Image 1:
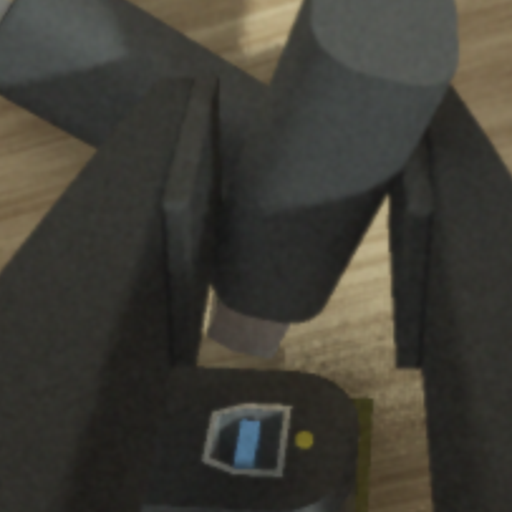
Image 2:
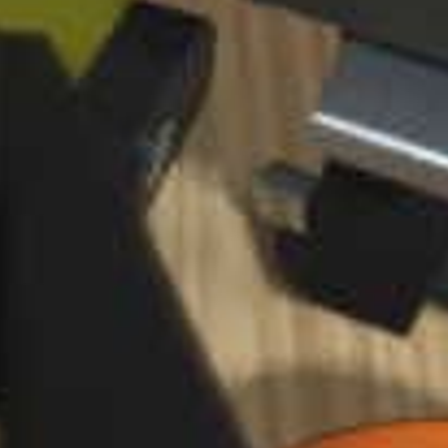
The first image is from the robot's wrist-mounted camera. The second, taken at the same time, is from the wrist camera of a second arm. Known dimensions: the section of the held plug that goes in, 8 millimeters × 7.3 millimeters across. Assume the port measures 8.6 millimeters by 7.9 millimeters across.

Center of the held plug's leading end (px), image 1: (242,320)
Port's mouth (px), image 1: (247,438)
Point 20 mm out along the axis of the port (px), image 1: (242,313)
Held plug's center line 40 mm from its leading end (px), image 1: (358,73)
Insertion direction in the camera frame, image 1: [-0.05, 0.85, 0.52]
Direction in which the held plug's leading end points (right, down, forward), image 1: [-0.33, 0.67, 0.66]
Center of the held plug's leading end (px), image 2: (264,183)
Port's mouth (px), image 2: (160,151)
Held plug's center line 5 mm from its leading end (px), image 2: (289,193)
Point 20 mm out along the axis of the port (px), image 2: (271,185)
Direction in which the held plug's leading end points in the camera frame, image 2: [-0.73, -0.26, 0.63]
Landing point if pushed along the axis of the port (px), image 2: (161,151)
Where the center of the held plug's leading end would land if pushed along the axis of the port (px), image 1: (246,437)

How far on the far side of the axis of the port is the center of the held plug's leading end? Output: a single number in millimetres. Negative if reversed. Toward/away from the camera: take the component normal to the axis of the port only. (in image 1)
0

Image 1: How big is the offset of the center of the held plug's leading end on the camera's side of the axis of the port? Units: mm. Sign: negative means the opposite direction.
0

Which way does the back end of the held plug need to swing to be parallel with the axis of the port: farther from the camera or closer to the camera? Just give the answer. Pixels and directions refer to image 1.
Farther

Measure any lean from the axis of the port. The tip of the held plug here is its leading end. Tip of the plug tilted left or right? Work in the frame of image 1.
Left

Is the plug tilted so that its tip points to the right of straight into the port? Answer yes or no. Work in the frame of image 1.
no

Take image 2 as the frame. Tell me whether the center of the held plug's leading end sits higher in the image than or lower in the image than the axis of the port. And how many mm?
0 mm
